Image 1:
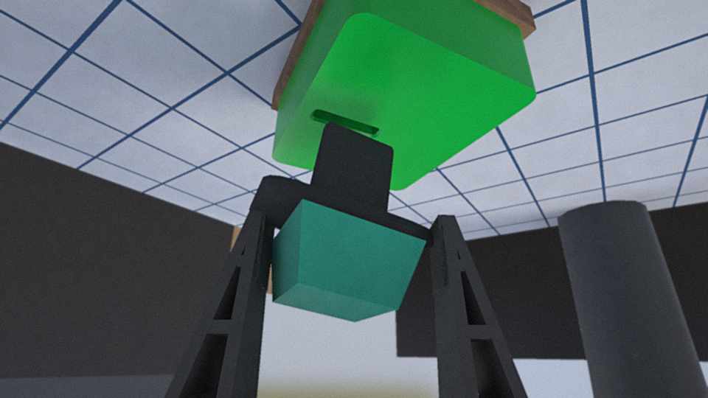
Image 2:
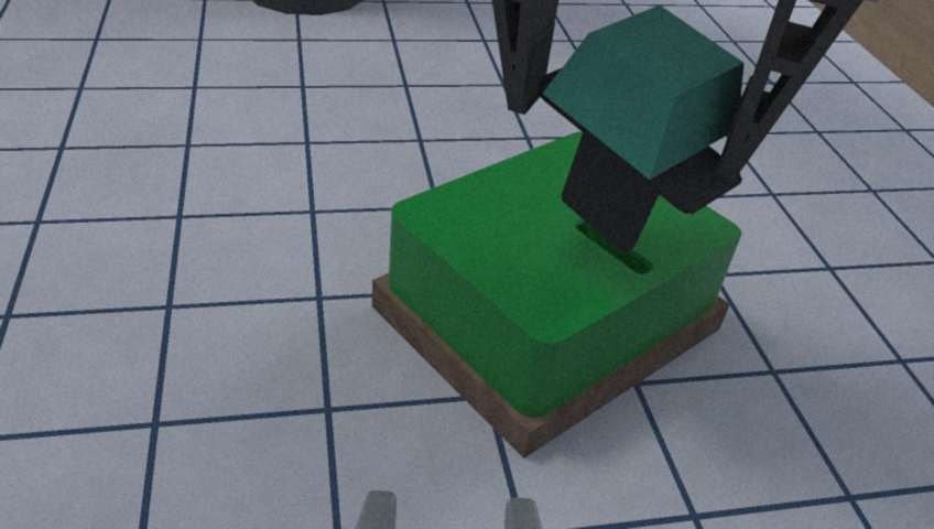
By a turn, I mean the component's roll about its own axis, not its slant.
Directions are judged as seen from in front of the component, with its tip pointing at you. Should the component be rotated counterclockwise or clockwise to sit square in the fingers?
clockwise

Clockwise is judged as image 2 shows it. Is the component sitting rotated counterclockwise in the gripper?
no
